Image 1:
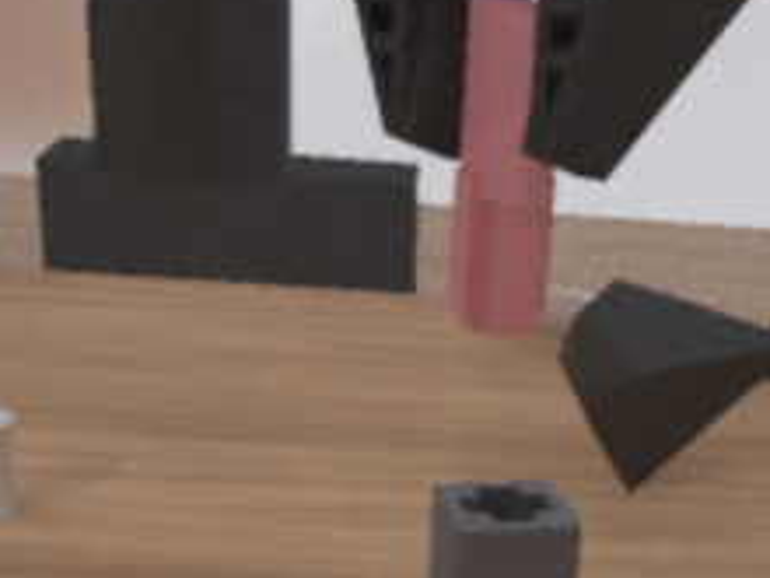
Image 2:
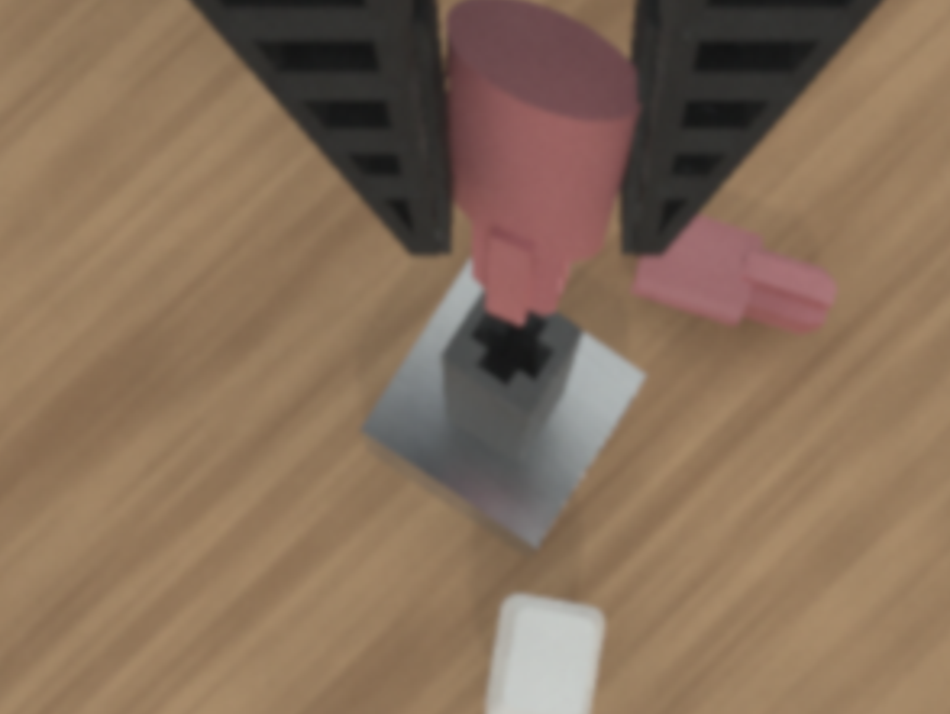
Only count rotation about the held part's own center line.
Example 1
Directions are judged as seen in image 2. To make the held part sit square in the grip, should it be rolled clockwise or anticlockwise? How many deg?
Anticlockwise, 21°
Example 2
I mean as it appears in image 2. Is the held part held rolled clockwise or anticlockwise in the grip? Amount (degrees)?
Clockwise, 21°
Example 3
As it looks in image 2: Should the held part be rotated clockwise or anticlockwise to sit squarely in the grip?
Anticlockwise
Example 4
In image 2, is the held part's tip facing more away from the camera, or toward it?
Away
